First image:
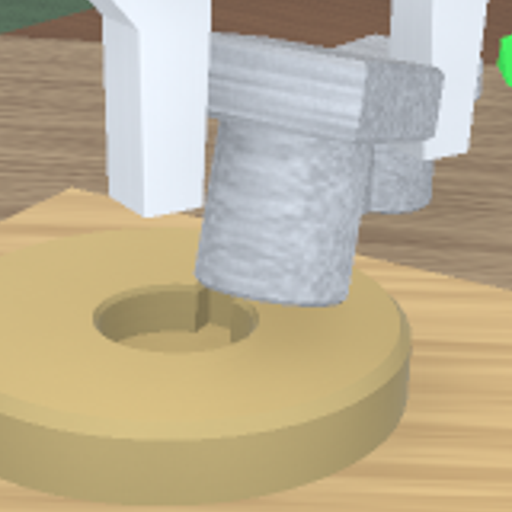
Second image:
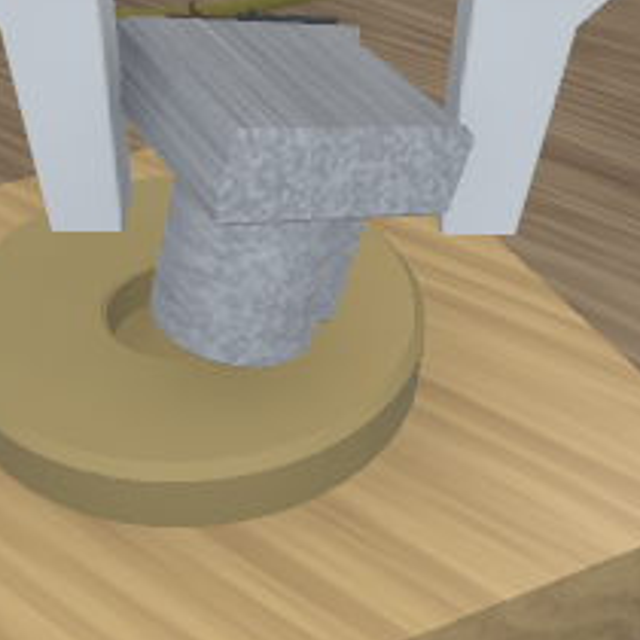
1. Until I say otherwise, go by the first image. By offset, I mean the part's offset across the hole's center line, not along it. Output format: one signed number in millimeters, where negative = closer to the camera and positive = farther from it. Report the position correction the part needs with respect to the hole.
5.7

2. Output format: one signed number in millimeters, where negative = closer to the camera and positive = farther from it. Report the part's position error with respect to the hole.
-5.7

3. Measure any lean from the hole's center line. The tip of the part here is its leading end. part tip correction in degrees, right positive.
7

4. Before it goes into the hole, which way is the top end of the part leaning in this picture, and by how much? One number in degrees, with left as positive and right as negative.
-7°

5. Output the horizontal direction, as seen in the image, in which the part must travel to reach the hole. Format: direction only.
left

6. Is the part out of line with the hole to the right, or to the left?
right

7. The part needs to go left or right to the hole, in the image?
Left

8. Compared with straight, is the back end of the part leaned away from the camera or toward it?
Away from the camera

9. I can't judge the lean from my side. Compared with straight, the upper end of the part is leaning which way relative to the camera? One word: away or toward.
away
